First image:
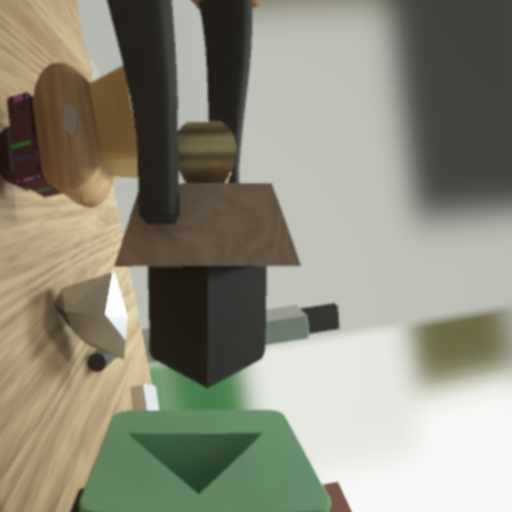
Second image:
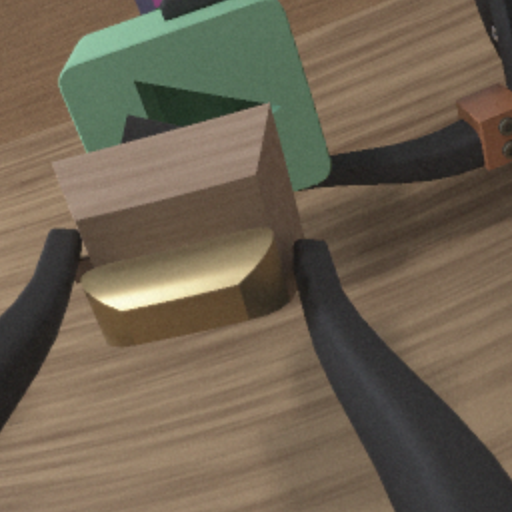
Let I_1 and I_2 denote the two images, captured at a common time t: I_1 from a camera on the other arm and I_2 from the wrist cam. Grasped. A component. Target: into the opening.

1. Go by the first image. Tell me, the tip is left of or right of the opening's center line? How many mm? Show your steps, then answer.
Tip at [207, 367], opening at [196, 450]
Gap along the axis ≈ 22.2 mm
Pushed straight in, it lands at [205, 445]
Its miss has a component of 9.2 px right
Scale that way ≈ 3.69 px/mm
Offset = 9.2 / 3.69 = 2.5 mm
So: Right, 2.5 mm
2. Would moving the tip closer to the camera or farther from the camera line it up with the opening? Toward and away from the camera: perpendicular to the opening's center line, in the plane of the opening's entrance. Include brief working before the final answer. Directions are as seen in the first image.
The first image: tip at [207, 367], opening at [196, 450]
The second image: tip at [185, 162], opening at [199, 133]
Let g be the gap along the axis, d the offset away from the first image's camera, and s the offset to the right in the first image
s ≈ 2.5 mm
In the first image it looks 21.4 mm out along the axis: 0.9 g + 0.43 d = 21.4
In the second image it looks -3.7 mm across the axis (right is positive): -0.97 d - 0.22 s = -3.7
Solving: g = 22.2 mm, d = 3.2 mm
So: Closer
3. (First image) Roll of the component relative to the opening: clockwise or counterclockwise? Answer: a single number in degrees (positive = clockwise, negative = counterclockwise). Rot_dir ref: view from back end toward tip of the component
3
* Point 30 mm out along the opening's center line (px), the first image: [197, 340]
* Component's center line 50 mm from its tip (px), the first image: [205, 170]
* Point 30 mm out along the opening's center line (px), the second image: [202, 182]
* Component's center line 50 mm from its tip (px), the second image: [186, 280]
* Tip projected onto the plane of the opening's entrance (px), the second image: [185, 128]
